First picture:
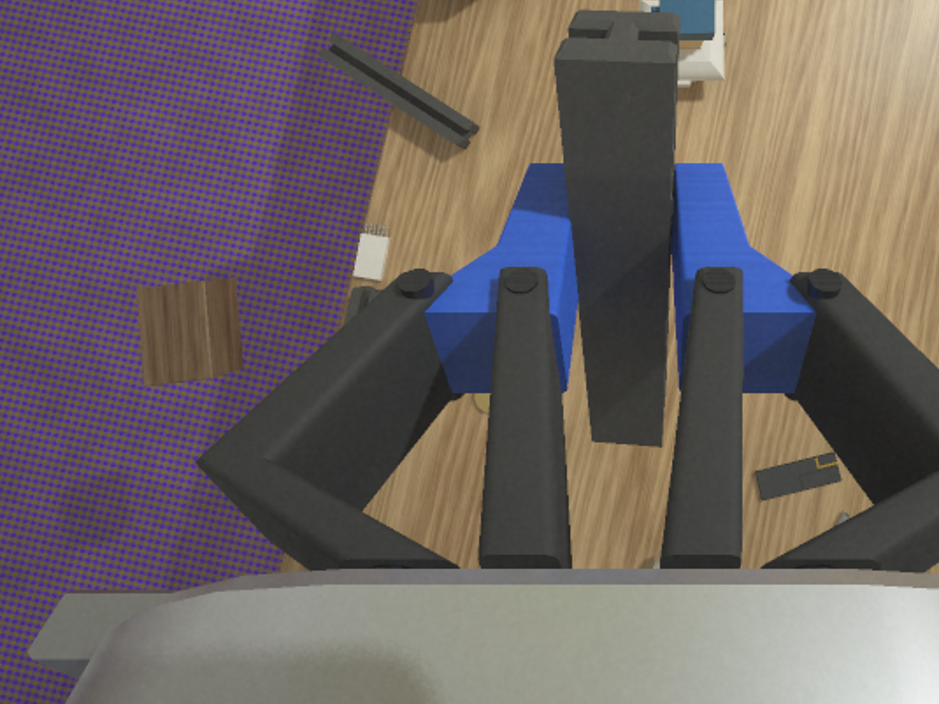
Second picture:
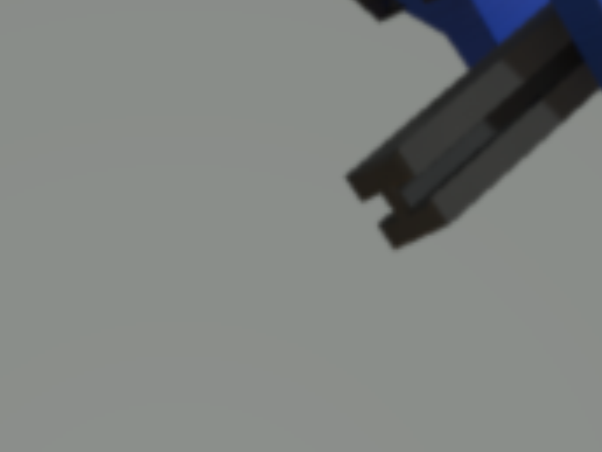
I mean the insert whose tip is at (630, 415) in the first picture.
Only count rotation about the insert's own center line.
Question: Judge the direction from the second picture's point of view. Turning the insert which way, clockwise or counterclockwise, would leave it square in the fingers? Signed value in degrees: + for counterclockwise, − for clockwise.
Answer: -5
